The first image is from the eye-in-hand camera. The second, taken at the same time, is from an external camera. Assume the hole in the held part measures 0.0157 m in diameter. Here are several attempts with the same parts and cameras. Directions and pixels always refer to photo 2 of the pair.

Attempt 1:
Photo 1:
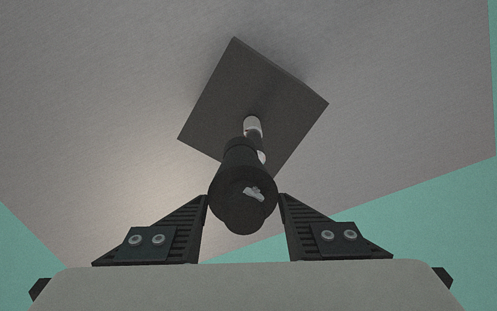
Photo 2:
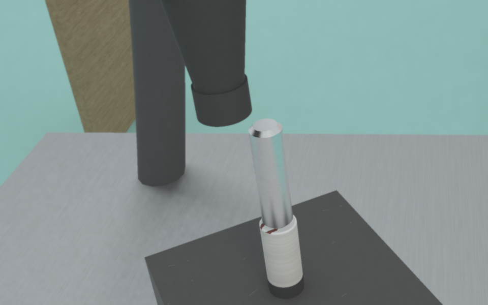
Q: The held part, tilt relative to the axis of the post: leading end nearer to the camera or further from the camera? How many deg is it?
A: 2° nearer
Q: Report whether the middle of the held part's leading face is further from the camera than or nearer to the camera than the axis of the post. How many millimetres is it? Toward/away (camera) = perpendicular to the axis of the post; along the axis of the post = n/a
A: 1.7 mm nearer
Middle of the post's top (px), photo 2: (264, 124)
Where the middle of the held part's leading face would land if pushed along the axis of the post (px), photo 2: (227, 132)
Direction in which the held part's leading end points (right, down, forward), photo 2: [0.14, 0.85, 0.50]

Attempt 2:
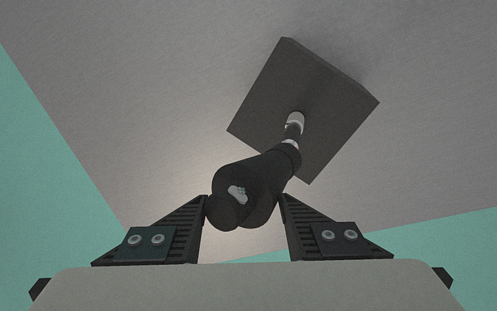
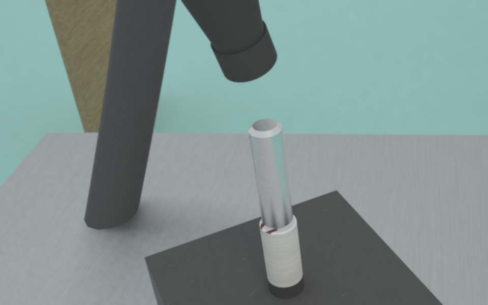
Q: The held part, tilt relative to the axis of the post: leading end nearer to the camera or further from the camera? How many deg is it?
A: 11° further
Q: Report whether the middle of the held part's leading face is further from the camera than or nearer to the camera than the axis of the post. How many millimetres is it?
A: 2.4 mm further
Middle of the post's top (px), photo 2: (264, 124)
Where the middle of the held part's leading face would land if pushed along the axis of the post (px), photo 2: (258, 122)
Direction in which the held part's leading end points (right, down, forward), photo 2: [0.33, 0.67, 0.67]

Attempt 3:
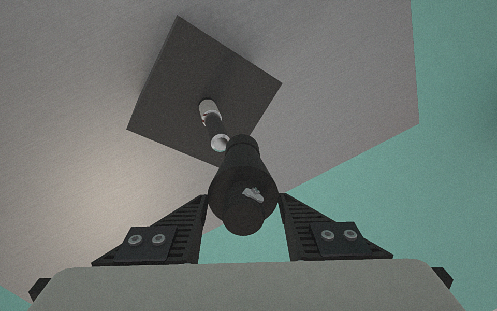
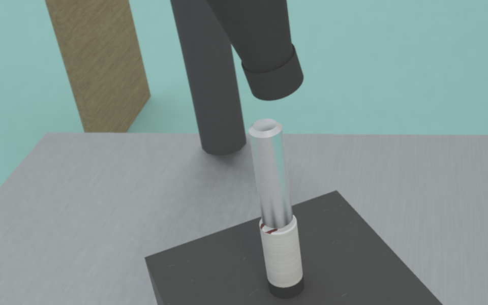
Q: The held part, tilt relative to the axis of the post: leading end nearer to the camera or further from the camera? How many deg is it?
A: 8° further
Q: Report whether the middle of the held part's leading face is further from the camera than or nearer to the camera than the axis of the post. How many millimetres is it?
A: 10.3 mm further
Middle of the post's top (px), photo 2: (264, 124)
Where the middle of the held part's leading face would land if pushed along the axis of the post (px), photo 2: (280, 110)
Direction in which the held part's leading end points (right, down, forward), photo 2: [0.30, 0.72, 0.63]

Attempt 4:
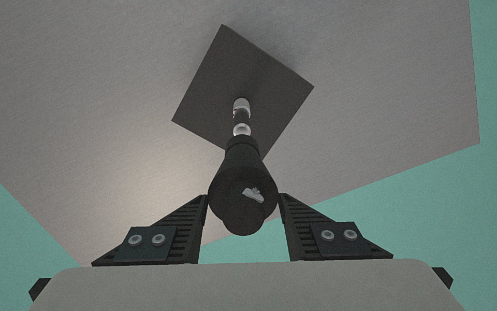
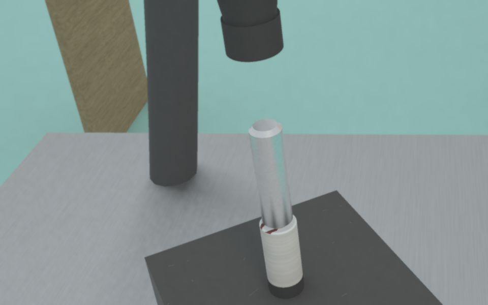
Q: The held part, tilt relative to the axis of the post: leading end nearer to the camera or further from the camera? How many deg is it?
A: 0°
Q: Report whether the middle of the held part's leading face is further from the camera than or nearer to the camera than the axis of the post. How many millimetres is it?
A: 0.0 mm
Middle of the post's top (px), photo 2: (264, 124)
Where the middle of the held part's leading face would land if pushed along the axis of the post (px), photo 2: (264, 124)
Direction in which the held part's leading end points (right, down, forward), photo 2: [0.13, 0.83, 0.54]

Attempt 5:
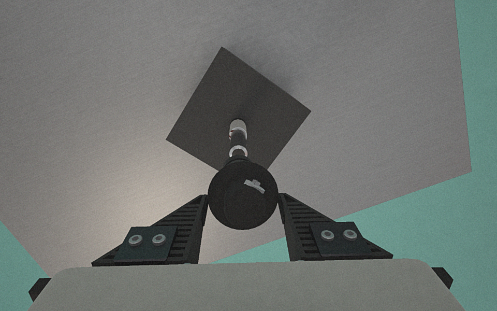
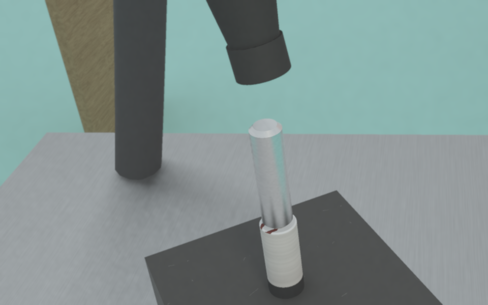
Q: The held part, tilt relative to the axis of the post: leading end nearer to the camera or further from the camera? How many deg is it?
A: 8° nearer
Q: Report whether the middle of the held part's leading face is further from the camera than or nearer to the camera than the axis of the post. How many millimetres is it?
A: 1.8 mm nearer
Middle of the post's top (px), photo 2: (264, 124)
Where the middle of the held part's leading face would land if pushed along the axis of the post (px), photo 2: (270, 126)
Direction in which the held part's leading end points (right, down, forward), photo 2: [0.27, 0.88, 0.40]
